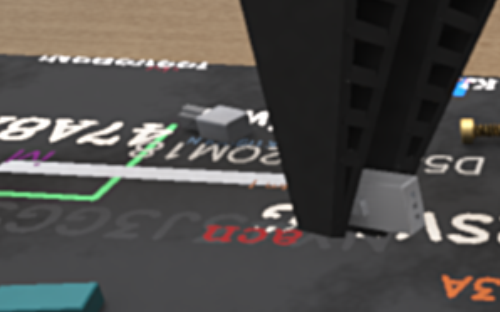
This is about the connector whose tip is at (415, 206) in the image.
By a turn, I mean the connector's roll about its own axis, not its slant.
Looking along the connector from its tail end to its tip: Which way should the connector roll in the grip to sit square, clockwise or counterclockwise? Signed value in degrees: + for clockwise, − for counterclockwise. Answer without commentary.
-26
